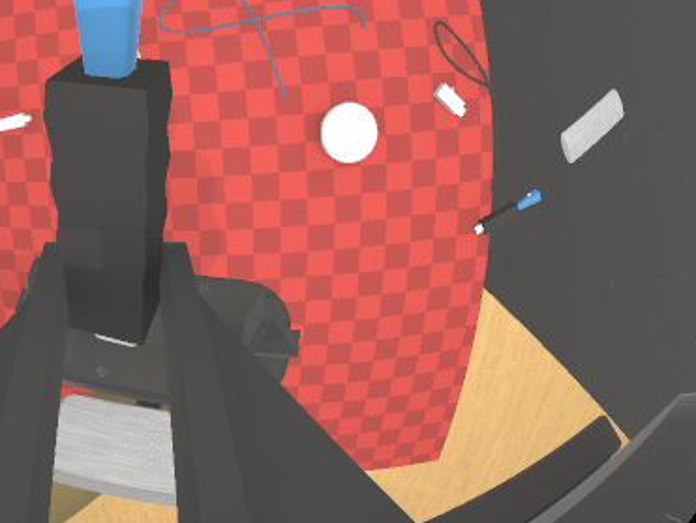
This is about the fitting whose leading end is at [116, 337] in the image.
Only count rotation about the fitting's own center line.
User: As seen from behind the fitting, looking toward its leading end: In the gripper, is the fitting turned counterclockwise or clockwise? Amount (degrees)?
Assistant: 19 deg clockwise
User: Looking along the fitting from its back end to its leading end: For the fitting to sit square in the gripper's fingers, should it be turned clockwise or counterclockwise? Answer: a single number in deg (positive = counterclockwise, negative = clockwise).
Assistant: 19
